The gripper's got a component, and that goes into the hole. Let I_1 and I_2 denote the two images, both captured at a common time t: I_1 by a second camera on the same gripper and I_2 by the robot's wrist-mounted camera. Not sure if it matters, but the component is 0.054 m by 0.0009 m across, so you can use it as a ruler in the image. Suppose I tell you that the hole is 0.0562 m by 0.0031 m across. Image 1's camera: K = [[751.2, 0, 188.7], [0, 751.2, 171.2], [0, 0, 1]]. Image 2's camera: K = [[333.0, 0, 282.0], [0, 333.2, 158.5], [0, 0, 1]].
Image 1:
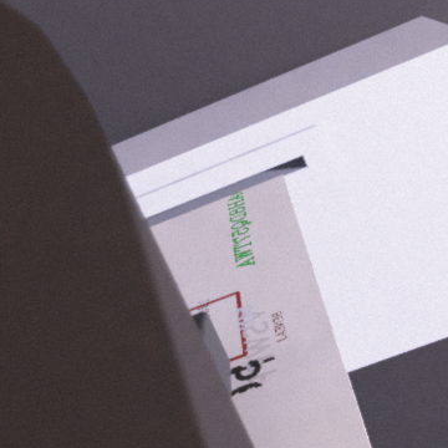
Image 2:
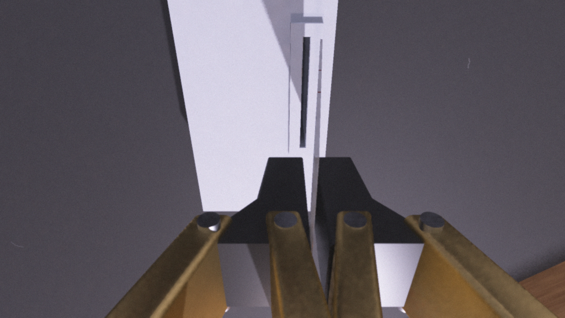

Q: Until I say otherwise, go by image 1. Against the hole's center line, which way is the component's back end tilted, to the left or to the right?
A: right
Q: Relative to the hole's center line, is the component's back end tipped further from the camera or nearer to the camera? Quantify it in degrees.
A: further, 5.6 degrees
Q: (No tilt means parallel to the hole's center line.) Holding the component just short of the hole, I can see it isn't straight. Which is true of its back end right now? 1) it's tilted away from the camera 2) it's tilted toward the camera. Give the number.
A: 1
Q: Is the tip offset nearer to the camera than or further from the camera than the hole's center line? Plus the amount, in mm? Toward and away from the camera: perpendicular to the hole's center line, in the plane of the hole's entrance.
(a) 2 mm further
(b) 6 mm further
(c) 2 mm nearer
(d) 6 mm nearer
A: c
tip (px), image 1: [168, 221]
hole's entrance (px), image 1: [196, 205]
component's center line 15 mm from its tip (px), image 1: [167, 254]
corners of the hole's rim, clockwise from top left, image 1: [89, 241], [302, 155], [307, 167], [95, 251]
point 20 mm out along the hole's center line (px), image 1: [194, 235]
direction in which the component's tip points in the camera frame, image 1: [-0.01, -0.38, 0.92]
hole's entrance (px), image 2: [304, 97]
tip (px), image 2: [317, 104]
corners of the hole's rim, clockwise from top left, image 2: [303, 36], [310, 36], [305, 147], [299, 147]
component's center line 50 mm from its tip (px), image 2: [314, 169]
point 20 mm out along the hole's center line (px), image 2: [307, 115]
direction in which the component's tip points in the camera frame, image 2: [0.11, -0.53, 0.84]
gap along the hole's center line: 18 mm
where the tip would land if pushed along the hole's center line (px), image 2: [314, 88]
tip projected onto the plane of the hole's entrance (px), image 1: [172, 195]
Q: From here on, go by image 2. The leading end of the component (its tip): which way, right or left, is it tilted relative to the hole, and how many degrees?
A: Right, 6.0°
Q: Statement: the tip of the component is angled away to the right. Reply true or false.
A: true
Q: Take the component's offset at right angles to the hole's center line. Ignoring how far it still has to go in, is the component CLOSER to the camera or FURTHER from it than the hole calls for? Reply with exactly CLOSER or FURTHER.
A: CLOSER
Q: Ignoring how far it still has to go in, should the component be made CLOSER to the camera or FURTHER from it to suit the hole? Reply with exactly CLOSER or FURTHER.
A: FURTHER
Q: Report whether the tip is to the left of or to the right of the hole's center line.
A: right
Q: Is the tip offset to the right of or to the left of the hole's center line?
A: right
